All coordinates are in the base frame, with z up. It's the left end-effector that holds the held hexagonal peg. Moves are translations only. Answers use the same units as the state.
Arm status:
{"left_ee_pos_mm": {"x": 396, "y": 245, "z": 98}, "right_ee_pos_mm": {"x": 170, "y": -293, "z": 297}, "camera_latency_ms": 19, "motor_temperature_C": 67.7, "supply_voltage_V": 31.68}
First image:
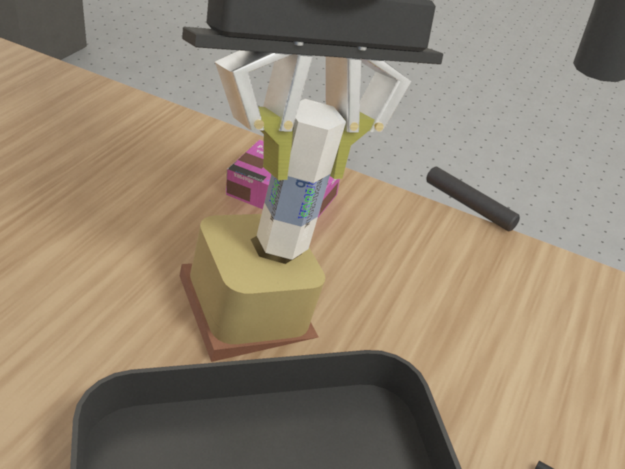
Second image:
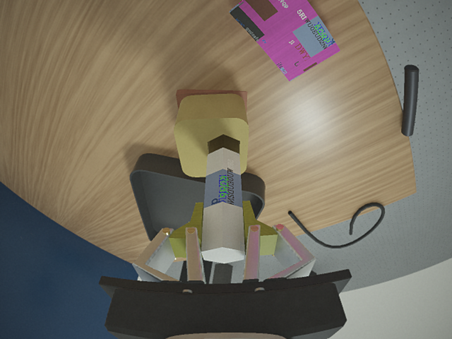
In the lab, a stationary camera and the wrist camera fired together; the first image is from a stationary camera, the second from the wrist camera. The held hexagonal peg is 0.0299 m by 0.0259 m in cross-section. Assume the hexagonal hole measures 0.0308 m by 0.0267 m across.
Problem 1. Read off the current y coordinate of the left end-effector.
245 mm
